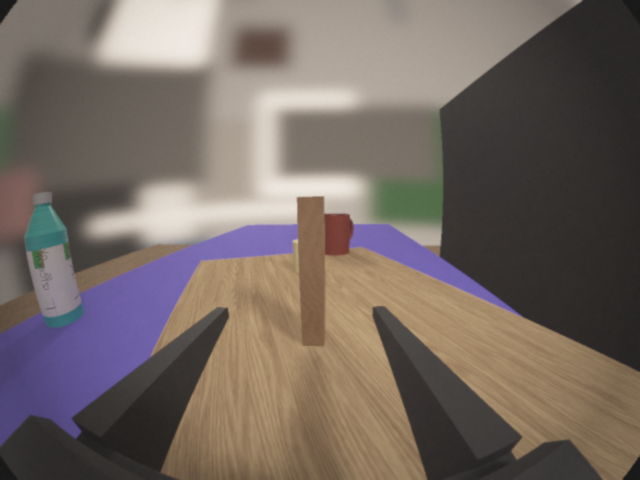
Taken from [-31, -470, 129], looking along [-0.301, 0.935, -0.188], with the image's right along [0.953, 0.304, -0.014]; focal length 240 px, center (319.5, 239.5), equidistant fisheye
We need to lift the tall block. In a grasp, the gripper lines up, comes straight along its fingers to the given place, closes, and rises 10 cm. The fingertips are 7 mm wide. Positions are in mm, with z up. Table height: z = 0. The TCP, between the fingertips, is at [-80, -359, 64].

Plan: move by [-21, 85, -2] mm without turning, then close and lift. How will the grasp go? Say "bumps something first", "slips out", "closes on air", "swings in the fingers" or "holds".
holds
